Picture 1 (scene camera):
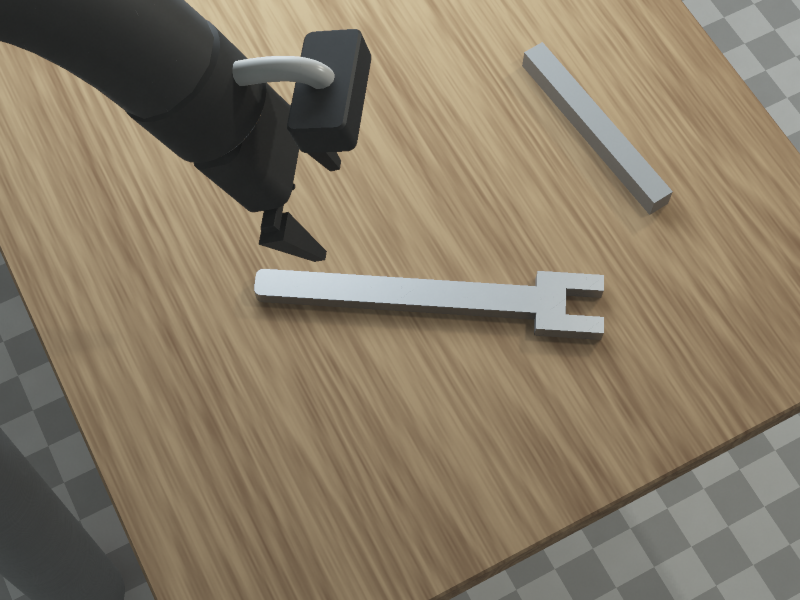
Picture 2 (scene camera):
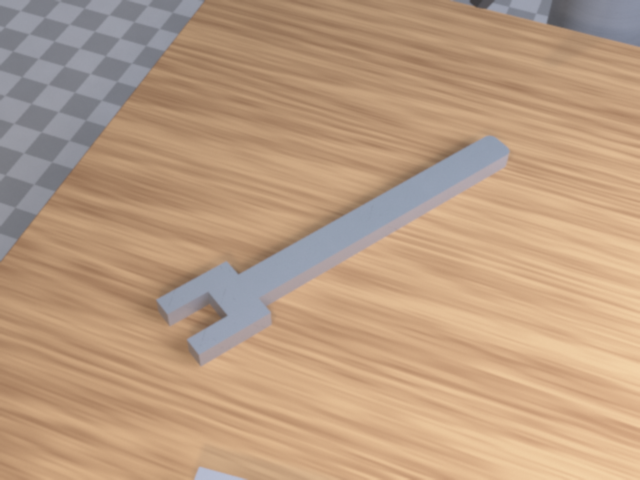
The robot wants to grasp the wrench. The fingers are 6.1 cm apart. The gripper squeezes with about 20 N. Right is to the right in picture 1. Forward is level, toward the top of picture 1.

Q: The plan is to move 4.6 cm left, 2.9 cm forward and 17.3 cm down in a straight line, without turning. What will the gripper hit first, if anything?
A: The table
